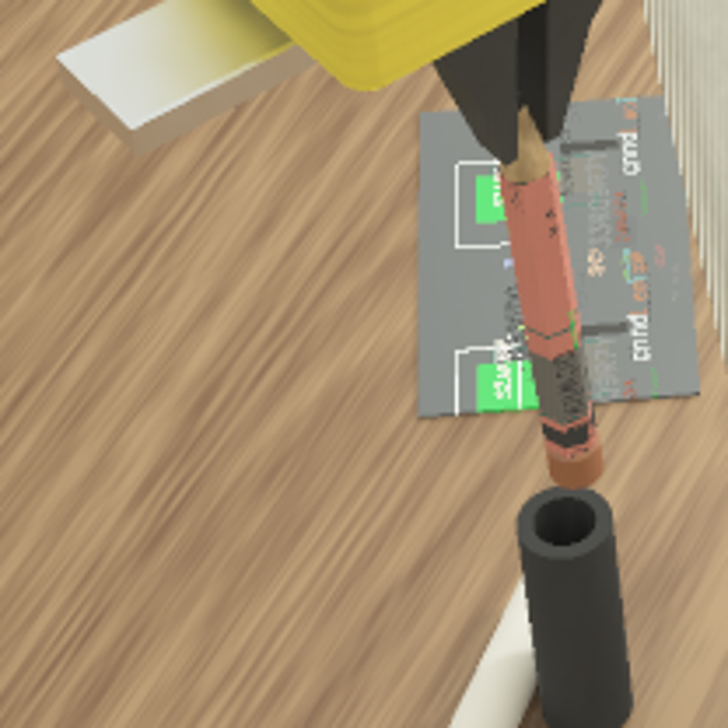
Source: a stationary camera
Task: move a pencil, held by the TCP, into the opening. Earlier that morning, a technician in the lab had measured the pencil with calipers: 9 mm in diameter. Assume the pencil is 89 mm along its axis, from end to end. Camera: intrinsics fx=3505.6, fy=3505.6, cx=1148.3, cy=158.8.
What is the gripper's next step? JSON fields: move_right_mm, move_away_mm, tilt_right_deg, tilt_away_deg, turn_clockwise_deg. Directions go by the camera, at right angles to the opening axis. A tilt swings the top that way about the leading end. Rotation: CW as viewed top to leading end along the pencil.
{"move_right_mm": -3.1, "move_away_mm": 2.5, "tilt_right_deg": 2, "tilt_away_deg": 1, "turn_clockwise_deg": 0}
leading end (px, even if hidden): (577, 471)
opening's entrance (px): (564, 521)
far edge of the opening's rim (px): (561, 497)
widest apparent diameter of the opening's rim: 64 px
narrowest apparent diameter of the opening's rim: 48 px
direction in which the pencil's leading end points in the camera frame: [-0.01, 0.70, 0.71]
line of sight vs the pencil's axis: 40 degrees
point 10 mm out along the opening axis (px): (559, 482)
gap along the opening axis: 15 mm
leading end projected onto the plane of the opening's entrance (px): (584, 530)
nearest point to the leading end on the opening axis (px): (557, 463)
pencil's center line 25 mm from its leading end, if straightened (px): (564, 369)
